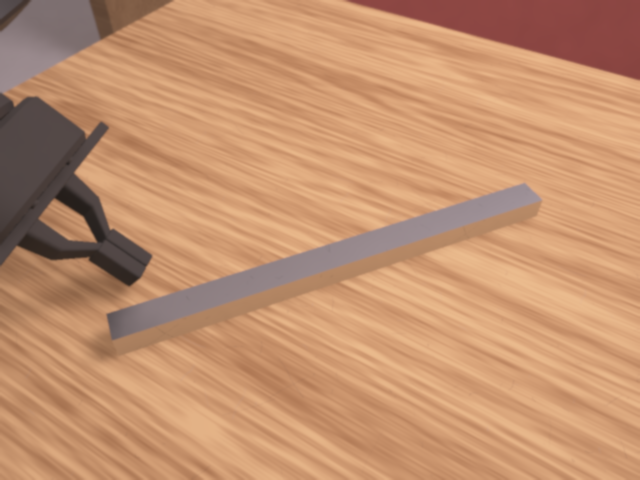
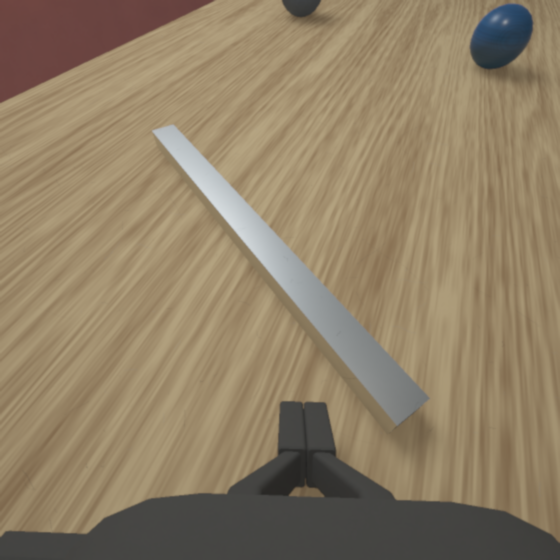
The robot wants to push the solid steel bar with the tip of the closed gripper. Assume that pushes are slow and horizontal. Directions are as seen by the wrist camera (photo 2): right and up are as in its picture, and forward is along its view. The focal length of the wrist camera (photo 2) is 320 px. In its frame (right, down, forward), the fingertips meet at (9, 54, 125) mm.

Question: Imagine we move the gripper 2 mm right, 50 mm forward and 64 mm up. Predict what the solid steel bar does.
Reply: It slides, and turns counterclockwise by about 15° (seen from above).

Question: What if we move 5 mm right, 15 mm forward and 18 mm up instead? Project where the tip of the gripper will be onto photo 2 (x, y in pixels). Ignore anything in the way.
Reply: (312, 361)

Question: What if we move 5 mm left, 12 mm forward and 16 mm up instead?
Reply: (289, 369)

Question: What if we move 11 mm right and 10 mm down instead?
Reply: (330, 444)

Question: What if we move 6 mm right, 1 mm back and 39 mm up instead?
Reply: (318, 317)
